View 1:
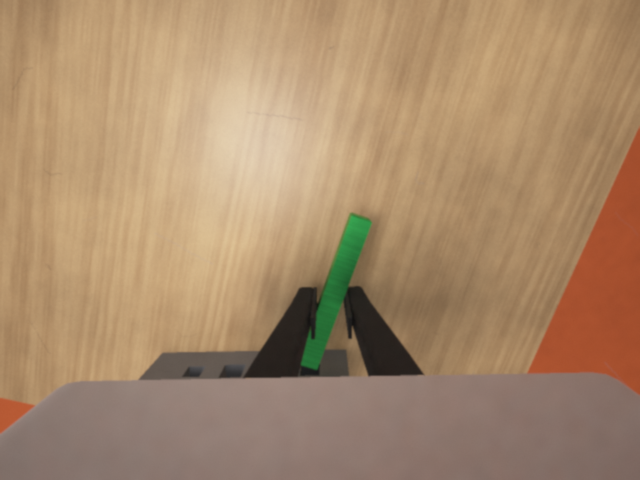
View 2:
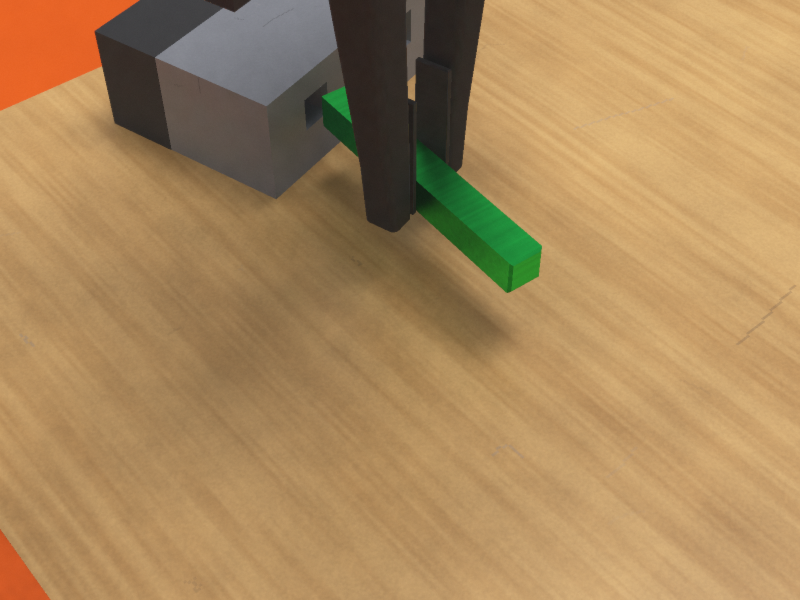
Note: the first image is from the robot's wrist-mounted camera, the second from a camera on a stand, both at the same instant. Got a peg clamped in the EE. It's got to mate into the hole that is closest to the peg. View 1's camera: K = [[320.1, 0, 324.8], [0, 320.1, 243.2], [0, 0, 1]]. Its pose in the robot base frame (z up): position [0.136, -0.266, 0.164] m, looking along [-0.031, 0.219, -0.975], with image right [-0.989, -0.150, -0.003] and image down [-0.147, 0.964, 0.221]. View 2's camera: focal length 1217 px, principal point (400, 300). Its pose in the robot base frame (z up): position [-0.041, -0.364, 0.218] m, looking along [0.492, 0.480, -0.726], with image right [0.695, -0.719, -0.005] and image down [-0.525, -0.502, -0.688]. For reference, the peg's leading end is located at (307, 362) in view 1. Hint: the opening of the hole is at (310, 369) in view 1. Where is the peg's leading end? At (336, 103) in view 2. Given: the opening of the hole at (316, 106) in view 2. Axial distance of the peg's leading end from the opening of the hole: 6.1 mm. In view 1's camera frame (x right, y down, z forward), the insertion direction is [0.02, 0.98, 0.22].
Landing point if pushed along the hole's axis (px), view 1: (308, 373)

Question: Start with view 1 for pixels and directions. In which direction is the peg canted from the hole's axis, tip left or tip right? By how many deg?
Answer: Left, 19.8°

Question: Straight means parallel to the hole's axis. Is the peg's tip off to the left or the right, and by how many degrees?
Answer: The left, 19.8°
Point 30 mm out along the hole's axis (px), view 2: (410, 146)
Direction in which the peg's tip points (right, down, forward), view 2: [-0.59, -0.58, 0.56]
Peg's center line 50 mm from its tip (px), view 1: (341, 271)

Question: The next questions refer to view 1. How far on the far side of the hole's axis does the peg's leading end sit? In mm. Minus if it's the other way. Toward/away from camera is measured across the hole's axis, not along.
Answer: -3.0

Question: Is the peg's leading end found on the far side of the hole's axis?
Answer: No
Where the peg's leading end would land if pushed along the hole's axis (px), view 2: (317, 95)
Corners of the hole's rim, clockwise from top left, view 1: (301, 364), (319, 363), (319, 375), (299, 375)

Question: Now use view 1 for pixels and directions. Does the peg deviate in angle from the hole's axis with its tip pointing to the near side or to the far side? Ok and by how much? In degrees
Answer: Far side, 1.6°

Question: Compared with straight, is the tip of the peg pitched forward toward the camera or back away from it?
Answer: The tip is pitched back away from the camera.
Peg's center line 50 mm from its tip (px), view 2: (453, 206)
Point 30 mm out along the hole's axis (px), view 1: (308, 315)

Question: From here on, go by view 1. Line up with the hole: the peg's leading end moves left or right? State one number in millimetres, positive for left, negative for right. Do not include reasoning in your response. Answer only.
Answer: -1.0

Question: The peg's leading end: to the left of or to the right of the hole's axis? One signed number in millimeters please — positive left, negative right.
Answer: 1.0

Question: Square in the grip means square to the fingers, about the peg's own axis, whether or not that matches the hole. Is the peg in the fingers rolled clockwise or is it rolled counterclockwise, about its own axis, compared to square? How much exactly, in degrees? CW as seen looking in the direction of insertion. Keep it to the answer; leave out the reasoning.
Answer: 0.0°
